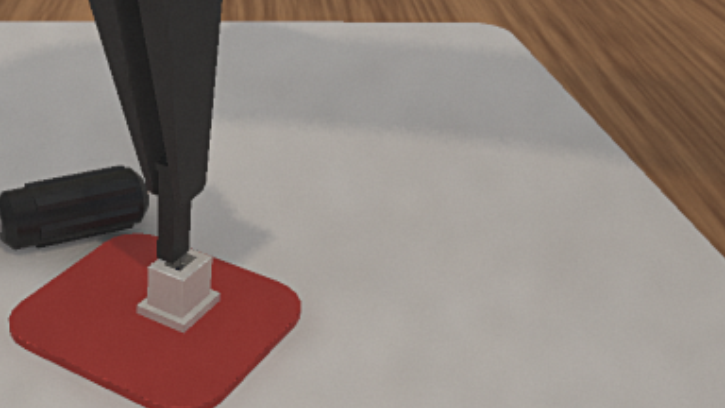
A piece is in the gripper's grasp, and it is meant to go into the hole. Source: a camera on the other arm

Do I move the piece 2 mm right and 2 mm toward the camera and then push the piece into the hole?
Yes. It's already straight, so go ahead.
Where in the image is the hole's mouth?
(180, 260)
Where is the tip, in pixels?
(173, 255)
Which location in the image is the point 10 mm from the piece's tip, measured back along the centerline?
(174, 222)
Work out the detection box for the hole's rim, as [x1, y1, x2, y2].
[163, 250, 197, 271]
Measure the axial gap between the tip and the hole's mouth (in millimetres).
1
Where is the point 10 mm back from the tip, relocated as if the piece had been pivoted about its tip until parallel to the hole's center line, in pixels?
(174, 222)
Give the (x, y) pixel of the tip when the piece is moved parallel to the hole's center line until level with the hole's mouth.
(173, 257)
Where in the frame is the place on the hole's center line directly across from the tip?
(180, 258)
